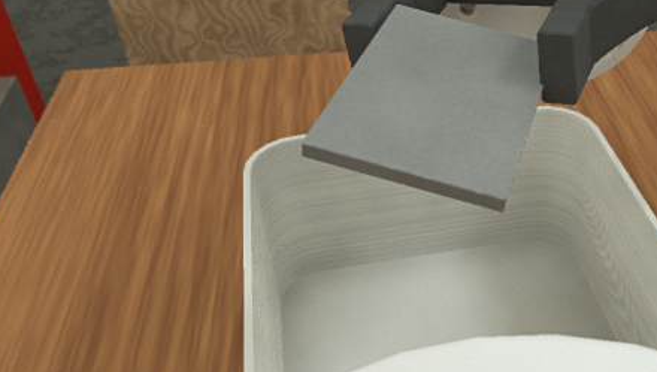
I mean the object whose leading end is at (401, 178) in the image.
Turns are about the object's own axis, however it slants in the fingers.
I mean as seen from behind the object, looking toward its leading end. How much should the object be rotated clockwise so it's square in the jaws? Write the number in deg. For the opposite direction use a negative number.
16.3

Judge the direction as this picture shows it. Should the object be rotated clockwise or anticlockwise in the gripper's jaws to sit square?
Anticlockwise

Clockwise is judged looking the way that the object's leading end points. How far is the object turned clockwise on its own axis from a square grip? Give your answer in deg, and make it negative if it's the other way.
-16.3

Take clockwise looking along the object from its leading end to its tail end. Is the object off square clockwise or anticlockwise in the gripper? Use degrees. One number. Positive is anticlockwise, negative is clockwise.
-16.3
